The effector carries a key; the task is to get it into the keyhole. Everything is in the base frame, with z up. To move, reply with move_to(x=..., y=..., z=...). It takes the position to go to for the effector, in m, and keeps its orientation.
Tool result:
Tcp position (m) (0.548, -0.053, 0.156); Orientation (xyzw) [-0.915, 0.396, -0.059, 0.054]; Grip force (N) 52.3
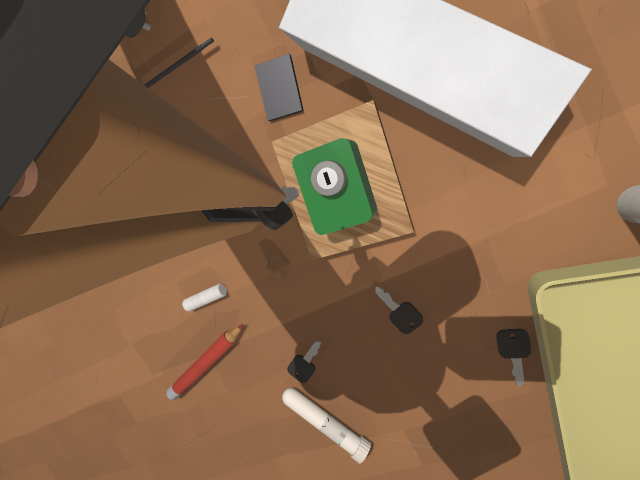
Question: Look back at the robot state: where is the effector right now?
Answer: (0.548, -0.053, 0.156)
